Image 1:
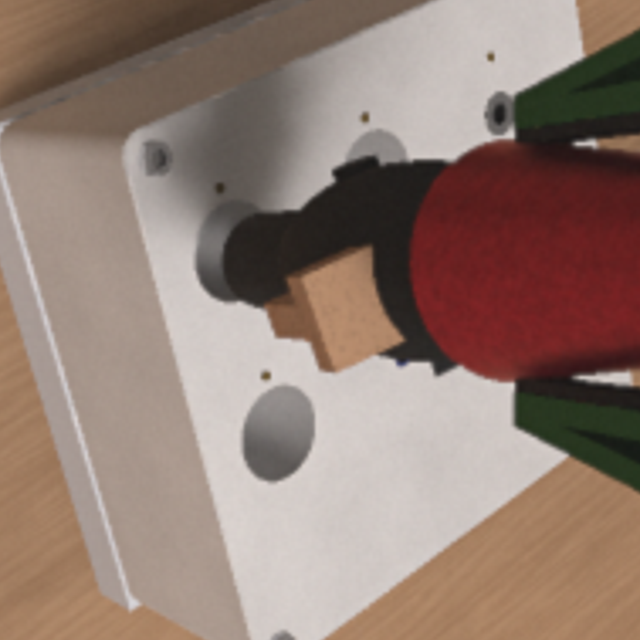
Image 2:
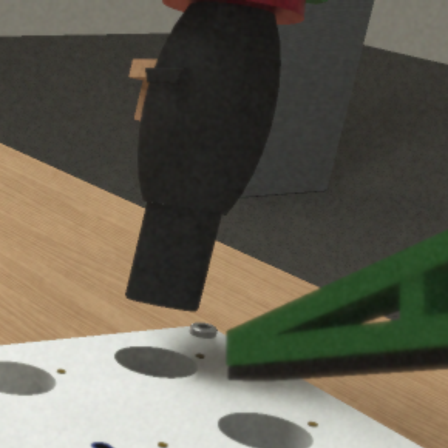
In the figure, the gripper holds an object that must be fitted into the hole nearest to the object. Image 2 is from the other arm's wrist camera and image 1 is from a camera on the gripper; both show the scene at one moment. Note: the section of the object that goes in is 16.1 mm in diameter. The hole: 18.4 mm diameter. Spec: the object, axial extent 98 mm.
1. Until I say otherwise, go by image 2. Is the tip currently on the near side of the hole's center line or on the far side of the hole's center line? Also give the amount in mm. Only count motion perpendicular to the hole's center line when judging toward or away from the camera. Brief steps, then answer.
Image 2: tip at (160, 304), hole at (155, 361)
Image 1: tip at (263, 260), hole at (234, 251)
Let g be the gap along the axis, d the offset away from image 2's camera, and s the offset to the right in image 2
s ≈ -1.4 mm
In image 2 it looks 12.7 mm out along the axis: 0.93 g + 0.36 d = 12.7
In image 1 it looks 4.9 mm out along the axis: 0.66 g - 0.74 d + 0.12 s = 4.9
Solving: g = 12.1 mm, d = 4.0 mm
So: far side, 4.0 mm
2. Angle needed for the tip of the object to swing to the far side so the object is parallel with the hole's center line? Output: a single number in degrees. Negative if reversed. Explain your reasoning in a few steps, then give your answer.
If it were straight, the object would be seen about 71° from end-on
It's seen about 87° from end-on
Its tail end leans 87 - 71 = 16° to the far side, so its tip points to the near side
So: 16
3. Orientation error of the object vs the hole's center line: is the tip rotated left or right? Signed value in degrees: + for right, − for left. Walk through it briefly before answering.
Tip at (160, 304)
50 mm back along its center line: (216, 75)
If it were straight, that would be at (206, 76)
The difference has a component of 9.4 px right
At about 4.97 px/mm, that's 9.4 / 4.97 = 1.9 mm
Its tail end leans asin(1.9 / 50) = 2° that way, so its tip points left
So: -2
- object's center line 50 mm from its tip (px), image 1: (446, 260)
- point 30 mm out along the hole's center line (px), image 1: (360, 272)
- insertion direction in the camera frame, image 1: [-0.54, -0.12, 0.83]
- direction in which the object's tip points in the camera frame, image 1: [-0.32, 0.00, 0.95]
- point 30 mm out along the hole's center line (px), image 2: (181, 232)
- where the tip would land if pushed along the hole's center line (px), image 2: (150, 354)
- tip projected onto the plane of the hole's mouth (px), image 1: (216, 252)
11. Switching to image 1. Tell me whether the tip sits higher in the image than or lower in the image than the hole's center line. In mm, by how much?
lower, 0.7 mm
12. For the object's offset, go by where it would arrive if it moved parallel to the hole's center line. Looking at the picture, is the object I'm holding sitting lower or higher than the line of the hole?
lower
